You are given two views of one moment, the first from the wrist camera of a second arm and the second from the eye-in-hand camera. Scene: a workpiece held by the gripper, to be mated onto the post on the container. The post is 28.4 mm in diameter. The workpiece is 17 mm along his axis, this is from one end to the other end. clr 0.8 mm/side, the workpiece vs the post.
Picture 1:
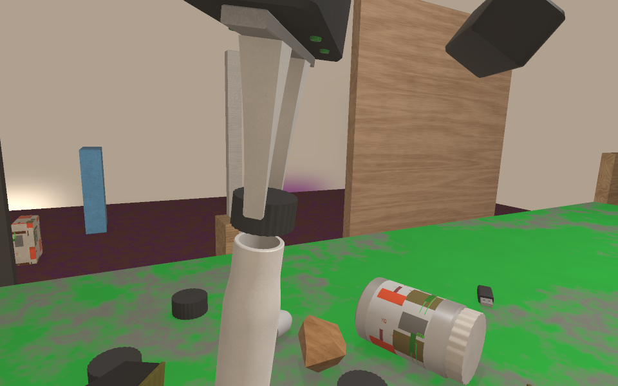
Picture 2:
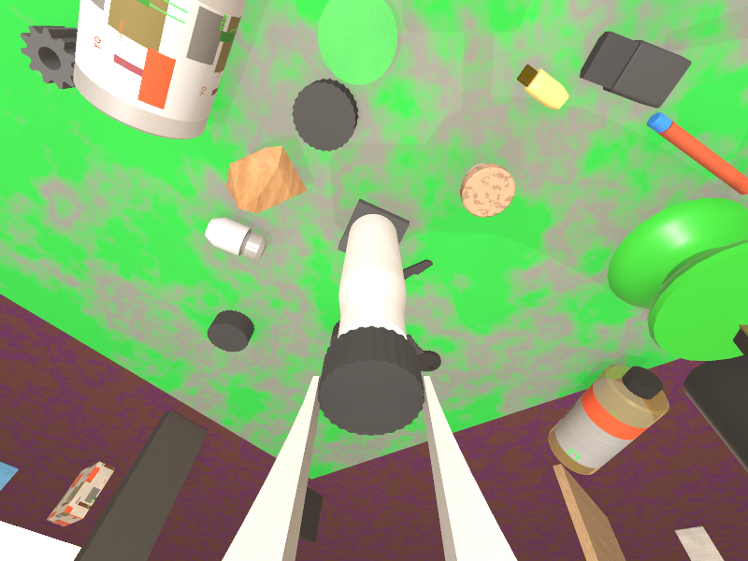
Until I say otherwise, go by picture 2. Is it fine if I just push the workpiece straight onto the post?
Yes. It's lined up and straight, so slide it straight on.

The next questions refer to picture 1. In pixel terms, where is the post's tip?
[259, 240]

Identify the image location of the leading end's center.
[262, 224]

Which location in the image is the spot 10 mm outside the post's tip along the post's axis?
[261, 223]

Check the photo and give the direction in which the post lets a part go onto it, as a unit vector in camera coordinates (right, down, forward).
[-0.14, 0.96, 0.25]

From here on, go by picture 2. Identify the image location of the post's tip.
[372, 348]

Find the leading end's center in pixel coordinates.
[371, 364]

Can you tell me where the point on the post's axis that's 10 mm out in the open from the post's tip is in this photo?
[372, 366]

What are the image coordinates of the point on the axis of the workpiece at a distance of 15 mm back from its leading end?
[371, 395]

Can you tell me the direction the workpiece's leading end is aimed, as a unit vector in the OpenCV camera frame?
[0.00, -0.48, 0.88]

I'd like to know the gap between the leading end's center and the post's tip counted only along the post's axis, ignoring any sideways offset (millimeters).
9.6 mm

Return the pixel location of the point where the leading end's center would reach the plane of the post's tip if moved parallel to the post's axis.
[371, 347]

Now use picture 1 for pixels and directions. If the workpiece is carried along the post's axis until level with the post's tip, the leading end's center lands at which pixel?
[260, 240]
